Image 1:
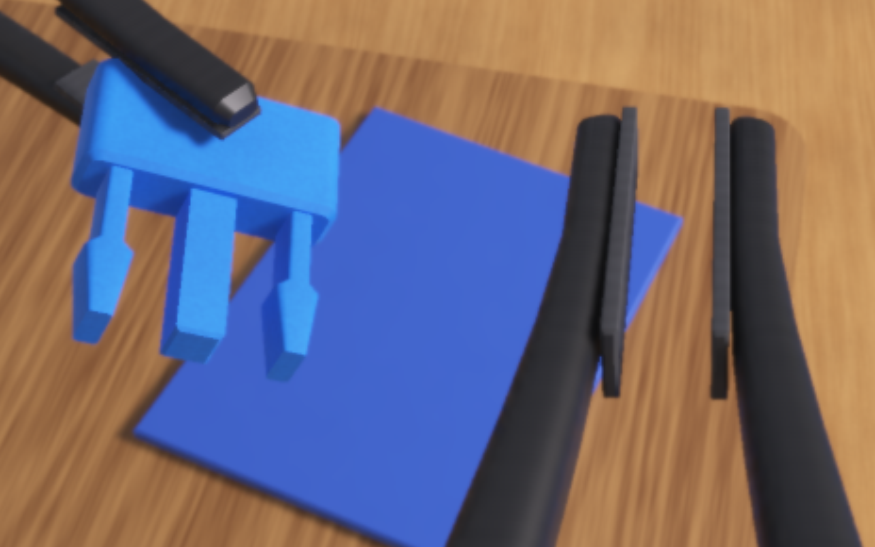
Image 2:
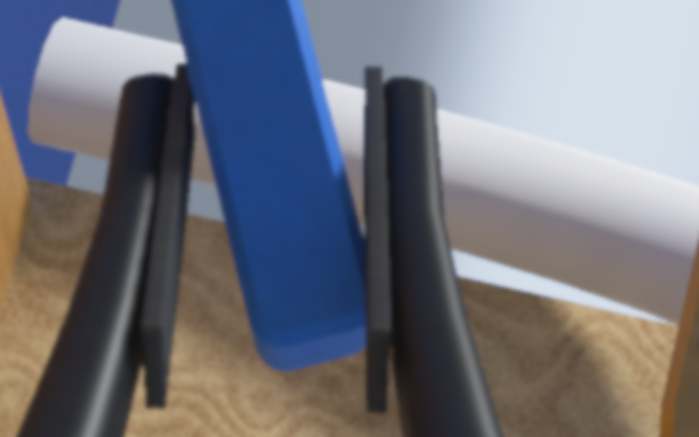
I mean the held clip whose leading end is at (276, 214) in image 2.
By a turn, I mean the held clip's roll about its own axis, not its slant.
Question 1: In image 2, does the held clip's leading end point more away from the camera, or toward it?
away
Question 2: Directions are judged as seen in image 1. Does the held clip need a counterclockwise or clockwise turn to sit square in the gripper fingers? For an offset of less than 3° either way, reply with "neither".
counterclockwise
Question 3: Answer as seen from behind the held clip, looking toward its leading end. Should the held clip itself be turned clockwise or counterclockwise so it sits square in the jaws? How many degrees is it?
15° clockwise
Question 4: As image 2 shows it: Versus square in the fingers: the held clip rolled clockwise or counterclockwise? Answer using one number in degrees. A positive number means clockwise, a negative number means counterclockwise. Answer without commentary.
-15
